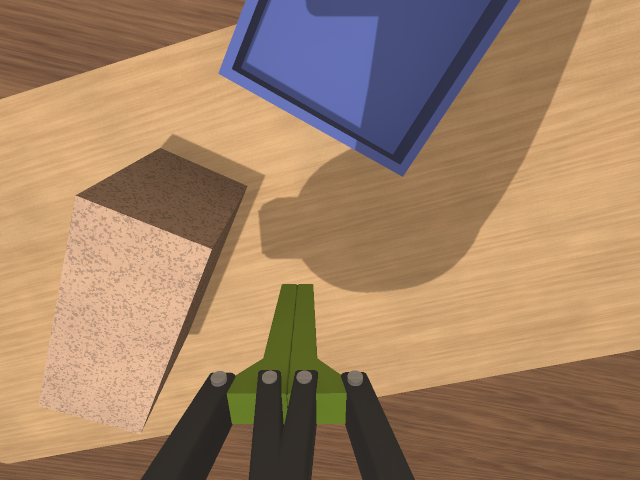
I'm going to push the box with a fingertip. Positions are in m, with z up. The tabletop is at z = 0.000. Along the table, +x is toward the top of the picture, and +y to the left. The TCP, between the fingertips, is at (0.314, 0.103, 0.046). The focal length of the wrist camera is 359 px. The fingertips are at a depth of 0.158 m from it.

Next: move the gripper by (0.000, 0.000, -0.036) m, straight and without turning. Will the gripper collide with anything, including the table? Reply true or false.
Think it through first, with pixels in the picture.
Path of the gripper's tip: (297, 296) to (301, 256)
Height above the table: 0.046 m to 0.010 m
Nothing is in the way.
Answer: false

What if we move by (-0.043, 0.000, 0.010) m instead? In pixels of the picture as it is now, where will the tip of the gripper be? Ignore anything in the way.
(299, 385)

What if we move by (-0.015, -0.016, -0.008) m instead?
(333, 314)
